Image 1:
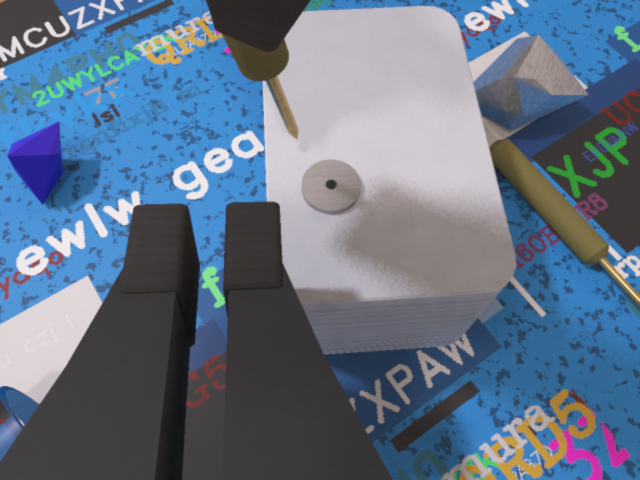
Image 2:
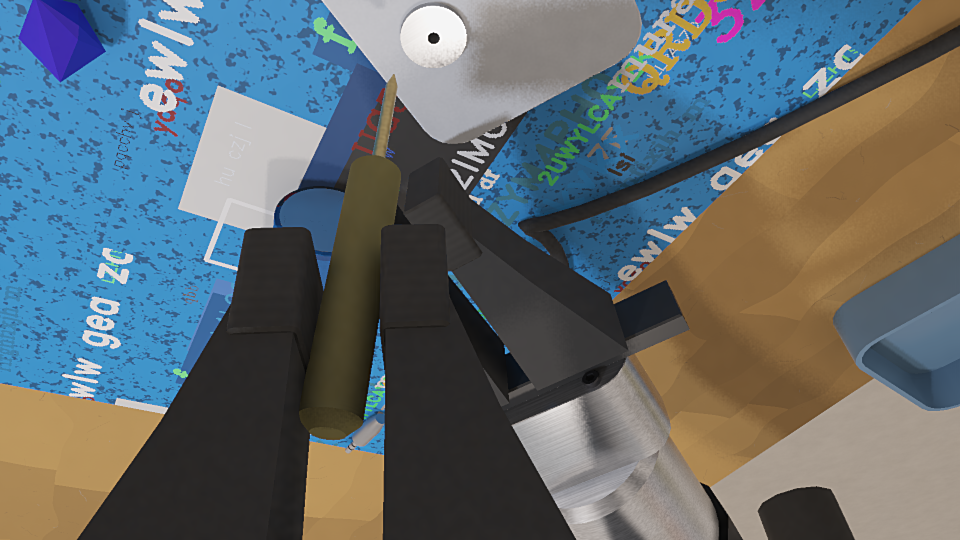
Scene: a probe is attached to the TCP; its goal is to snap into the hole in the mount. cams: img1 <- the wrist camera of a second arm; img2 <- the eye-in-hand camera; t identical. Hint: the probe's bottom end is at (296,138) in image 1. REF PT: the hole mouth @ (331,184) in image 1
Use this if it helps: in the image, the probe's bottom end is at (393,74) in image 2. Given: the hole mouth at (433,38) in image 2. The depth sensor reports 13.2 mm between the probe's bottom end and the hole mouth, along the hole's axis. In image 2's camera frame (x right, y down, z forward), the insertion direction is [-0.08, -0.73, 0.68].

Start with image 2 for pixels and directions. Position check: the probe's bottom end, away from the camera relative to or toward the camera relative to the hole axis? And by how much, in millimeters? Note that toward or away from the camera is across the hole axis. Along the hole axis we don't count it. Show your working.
Image 2: tip at (393,74), hole at (433,38)
Image 1: tip at (296,138), hole at (331,184)
Let g be the gap along the axis, d the offset away from image 2's camera, and s the offset to the right in image 2
s ≈ -8.3 mm
In image 2 it looks 6.3 mm out along the axis: 0.46 g + 0.89 d + 0.05 s = 6.3
In image 1 it looks 9.3 mm out along the axis: 0.52 g - 0.77 d - 0.37 s = 9.3
Solving: g = 13.1 mm, d = 0.8 mm
=> away, 0.8 mm

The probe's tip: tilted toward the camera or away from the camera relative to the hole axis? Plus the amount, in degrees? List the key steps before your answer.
Tip at (393,74)
50 mm back along its center line: (354,287)
If it were straight, that would be at (392,254)
The difference has a component of 37.1 px away from the camera
At about 4.59 px/mm, that's 37.1 / 4.59 = 8.1 mm
Its rear end leans asin(8.1 / 50) = 9° that way, so its tip points toward the camera
=> toward, 9°

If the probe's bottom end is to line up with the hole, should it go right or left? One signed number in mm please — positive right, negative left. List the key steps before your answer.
Tip at (393,74), hole at (433,38)
Gap along the axis ≈ 13.2 mm
Pushed straight in, it lands at (394,41)
Its miss has a component of 39.5 px left
Scale that way ≈ 4.76 px/mm
Offset = 39.5 / 4.76 = 8.3 mm
=> 8.3

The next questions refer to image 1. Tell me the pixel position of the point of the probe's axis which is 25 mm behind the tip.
(265,64)

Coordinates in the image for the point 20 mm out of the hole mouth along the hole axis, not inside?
(333,132)

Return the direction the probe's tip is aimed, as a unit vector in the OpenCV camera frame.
[0.18, 0.35, 0.92]

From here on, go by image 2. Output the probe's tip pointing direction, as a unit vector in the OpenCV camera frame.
[0.05, -0.83, 0.56]

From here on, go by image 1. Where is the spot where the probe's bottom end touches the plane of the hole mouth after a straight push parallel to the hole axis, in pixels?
(298,172)

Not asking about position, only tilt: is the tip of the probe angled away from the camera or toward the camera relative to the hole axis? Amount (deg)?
away, 5°

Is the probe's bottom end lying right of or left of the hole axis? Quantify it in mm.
left, 7.6 mm

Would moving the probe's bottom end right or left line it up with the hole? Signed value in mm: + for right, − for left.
7.6
